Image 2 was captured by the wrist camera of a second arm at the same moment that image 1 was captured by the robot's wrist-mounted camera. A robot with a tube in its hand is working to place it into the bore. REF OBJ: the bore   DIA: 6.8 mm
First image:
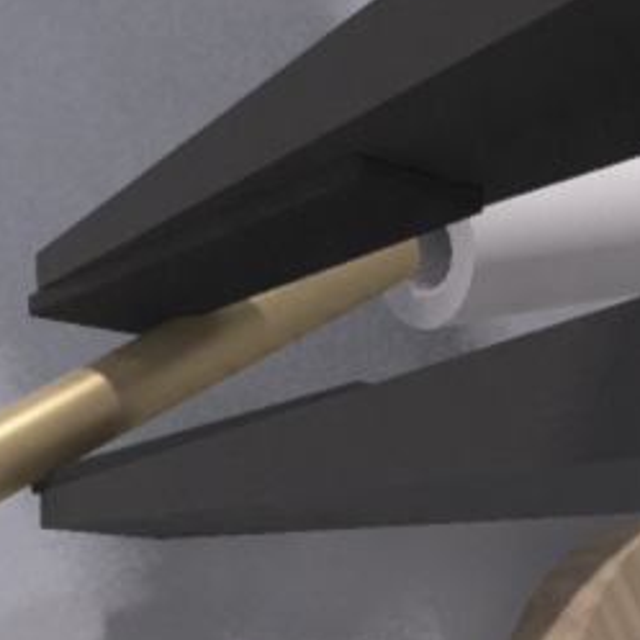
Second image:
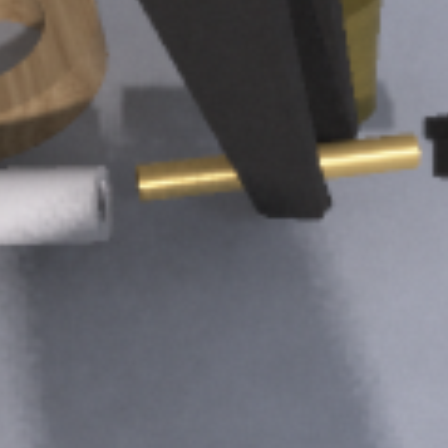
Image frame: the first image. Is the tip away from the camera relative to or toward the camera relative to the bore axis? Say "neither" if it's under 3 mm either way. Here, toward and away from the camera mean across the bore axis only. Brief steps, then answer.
The first image: tip at (395, 243), bore at (422, 253)
The second image: tip at (138, 183), bore at (103, 203)
Let g be the gap along the axis, d the offset away from the first image's camera, and s the offset downward in the first image
s ≈ -1.1 mm
In the first image it looks 2.3 mm out along the axis: 0.75 g + 0.66 d = 2.3
In the second image it looks -3.2 mm across the axis (down is positive): 0.83 d - 0.55 s = -3.2
Solving: g = 7.1 mm, d = -4.6 mm
Final answer: Toward

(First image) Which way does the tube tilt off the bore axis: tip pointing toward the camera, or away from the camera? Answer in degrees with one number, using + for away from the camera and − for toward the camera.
-6

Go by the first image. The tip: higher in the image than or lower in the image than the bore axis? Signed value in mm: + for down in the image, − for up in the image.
-1.1

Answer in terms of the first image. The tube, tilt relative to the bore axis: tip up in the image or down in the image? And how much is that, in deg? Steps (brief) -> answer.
Tip at (395, 243)
30 mm back along its center line: (110, 396)
If it were straight, that would be at (100, 281)
The difference has a component of 116.5 px down in the image
At about 12.93 px/mm, that's 116.5 / 12.93 = 9.0 mm
Its back end leans asin(9.0 / 30) = 17° that way, so its tip points up in the image
Final answer: Up, 17°
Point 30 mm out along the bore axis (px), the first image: (145, 290)
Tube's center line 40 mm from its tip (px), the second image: (363, 156)
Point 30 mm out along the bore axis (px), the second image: (274, 196)
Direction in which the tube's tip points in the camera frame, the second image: [-0.96, 0.14, -0.25]
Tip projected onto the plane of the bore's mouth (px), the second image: (97, 184)
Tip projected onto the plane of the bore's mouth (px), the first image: (456, 234)

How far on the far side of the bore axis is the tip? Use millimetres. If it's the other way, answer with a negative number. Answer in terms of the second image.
-3.5

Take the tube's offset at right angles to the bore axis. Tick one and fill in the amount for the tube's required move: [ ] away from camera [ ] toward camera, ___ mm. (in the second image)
Away from camera, 3.5 mm

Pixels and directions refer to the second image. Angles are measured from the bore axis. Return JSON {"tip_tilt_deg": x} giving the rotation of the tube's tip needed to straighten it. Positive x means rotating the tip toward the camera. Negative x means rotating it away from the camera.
{"tip_tilt_deg": -18}

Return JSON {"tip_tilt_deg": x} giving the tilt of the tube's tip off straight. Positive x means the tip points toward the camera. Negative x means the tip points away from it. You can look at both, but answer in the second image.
{"tip_tilt_deg": 18}
